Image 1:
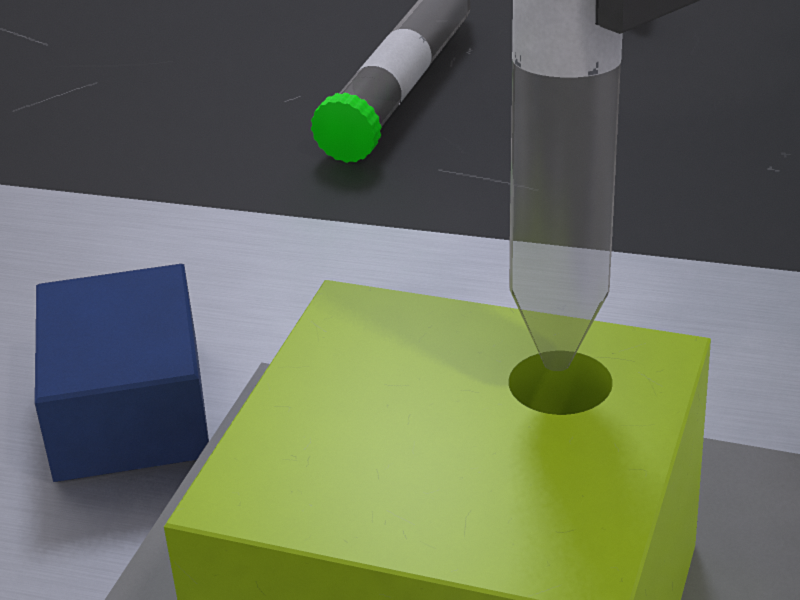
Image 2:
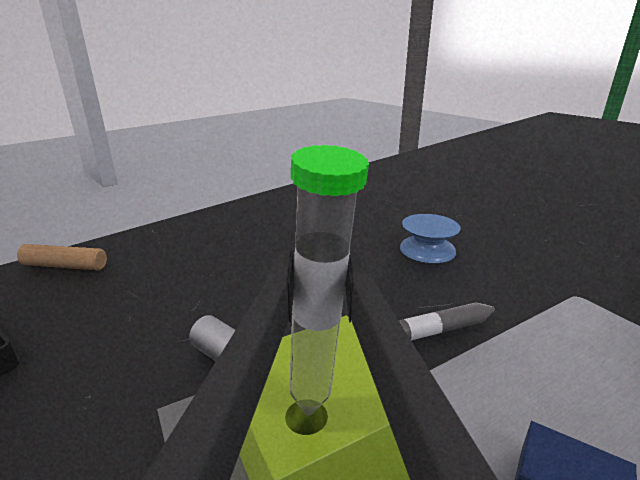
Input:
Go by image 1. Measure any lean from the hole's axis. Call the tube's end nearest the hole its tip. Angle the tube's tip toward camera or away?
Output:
away
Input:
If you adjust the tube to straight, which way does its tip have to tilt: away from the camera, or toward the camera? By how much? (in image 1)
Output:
Away from the camera, 7 degrees
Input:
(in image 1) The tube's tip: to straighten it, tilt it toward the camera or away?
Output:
Away, by 7°.
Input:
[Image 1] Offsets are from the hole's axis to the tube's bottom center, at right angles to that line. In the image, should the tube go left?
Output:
No
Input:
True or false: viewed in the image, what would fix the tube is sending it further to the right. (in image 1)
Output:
True
